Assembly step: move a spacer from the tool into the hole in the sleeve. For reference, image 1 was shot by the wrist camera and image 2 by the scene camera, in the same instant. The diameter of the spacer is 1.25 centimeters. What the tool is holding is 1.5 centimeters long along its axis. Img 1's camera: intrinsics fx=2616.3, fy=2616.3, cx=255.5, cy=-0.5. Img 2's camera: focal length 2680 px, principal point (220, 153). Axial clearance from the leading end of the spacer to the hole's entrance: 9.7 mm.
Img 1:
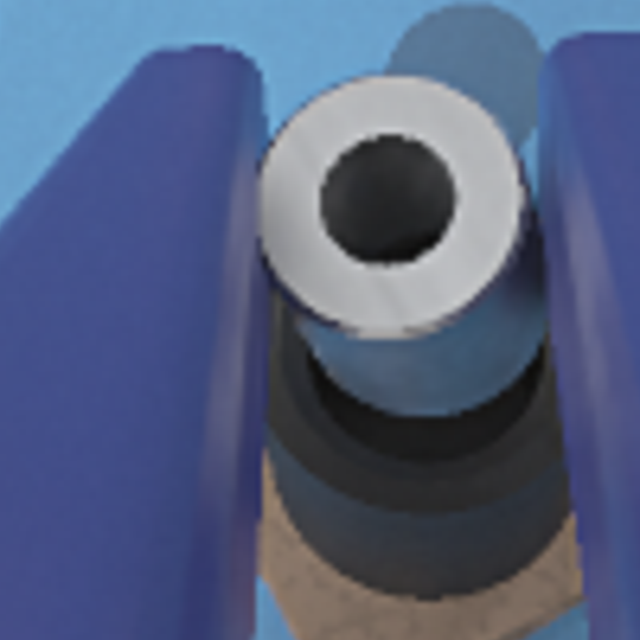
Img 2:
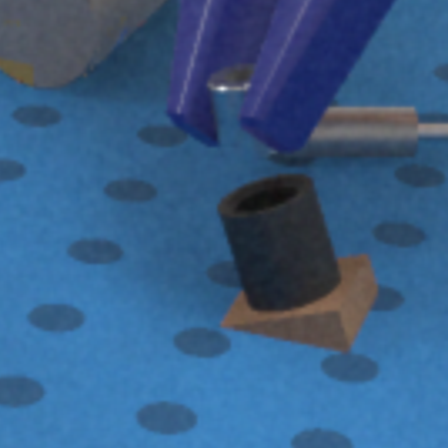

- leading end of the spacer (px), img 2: (253, 146)
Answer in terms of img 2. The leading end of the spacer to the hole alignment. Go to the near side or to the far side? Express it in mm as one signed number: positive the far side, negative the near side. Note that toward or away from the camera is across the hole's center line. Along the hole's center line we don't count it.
-1
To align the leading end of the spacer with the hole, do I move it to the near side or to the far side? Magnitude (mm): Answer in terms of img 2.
near side, 1 mm
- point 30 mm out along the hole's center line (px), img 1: (420, 120)
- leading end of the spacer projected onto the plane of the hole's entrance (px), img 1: (426, 351)
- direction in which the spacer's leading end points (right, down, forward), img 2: [0.17, 0.91, 0.38]
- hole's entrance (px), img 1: (424, 338)
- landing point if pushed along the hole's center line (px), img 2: (267, 193)
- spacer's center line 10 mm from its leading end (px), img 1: (400, 231)
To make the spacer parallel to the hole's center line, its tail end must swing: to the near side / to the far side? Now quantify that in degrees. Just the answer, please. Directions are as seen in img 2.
far side, 3 deg
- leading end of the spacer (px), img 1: (425, 291)
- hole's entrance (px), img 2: (265, 194)
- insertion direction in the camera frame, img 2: [0.28, 0.90, 0.33]
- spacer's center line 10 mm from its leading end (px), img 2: (244, 97)
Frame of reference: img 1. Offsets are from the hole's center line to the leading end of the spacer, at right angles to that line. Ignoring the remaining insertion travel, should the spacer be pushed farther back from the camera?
Yes.
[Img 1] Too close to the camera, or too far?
Too close.
